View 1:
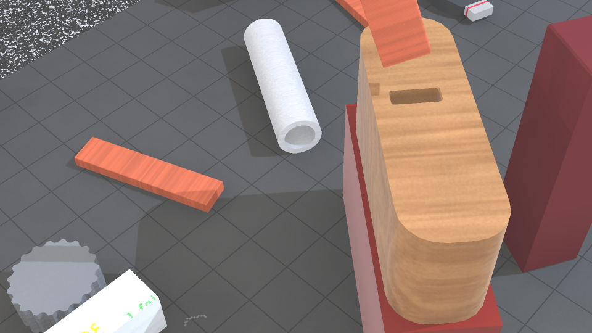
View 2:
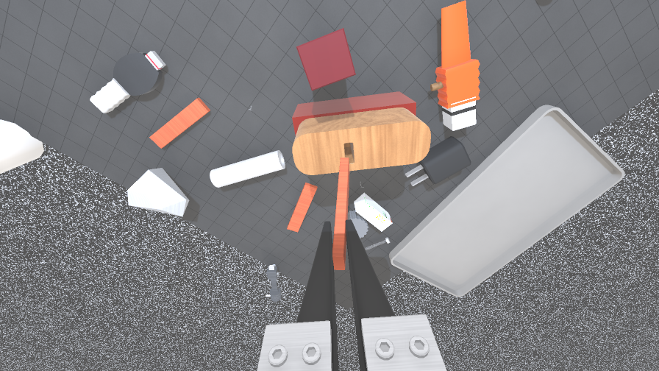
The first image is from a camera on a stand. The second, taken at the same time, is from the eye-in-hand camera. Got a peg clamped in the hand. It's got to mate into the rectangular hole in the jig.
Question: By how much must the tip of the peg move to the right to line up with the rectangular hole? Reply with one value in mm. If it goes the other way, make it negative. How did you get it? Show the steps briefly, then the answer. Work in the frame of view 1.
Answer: Tip at (406, 55), rectangular hole at (415, 95)
Gap along the axis ≈ 11.8 mm
Pushed straight in, it lands at (402, 86)
Its miss has a component of 13.1 px to the left
Scale that way ≈ 3.46 px/mm
Offset = 13.1 / 3.46 = 3.8 mm
Final answer: 3.8

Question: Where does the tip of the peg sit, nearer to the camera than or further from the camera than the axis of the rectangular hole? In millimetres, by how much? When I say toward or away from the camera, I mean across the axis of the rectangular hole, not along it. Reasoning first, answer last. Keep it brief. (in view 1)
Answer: View 1: tip at (406, 55), rectangular hole at (415, 95)
View 2: tip at (345, 165), rectangular hole at (349, 153)
Let g be the gap along the axis, d the offset away from view 1's camera, and s the offset to the right in view 1
s ≈ -3.8 mm
In view 1 it looks 10.8 mm out along the axis: 0.74 g + 0.67 d + 0.01 s = 10.8
In view 2 it looks -4.3 mm across the axis (right is positive): -0.93 d + 0.37 s = -4.3
Solving: g = 11.8 mm, d = 3.1 mm
Final answer: 3.1 mm further

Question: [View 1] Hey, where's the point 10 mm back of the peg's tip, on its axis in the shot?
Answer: (397, 26)

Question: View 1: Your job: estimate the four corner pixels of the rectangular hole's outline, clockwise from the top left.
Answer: (388, 90), (437, 86), (442, 100), (391, 104)

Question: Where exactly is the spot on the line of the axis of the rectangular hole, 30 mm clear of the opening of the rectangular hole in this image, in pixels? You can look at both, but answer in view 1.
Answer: (426, 9)

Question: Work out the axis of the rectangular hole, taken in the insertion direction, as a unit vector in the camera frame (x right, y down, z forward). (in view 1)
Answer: [0.03, 0.67, 0.75]

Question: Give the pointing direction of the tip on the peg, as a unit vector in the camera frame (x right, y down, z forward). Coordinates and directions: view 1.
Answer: [0.35, 0.71, 0.62]

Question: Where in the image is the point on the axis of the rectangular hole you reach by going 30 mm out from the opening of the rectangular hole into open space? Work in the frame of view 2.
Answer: (353, 173)

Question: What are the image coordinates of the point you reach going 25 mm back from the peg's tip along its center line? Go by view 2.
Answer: (343, 196)

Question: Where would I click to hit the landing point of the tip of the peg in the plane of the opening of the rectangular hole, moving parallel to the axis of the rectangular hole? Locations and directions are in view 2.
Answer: (343, 158)

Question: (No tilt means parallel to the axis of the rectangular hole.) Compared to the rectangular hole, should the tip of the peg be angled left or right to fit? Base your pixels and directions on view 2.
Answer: Left.

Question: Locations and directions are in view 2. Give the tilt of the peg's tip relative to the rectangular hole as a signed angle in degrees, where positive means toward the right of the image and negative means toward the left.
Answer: +10°
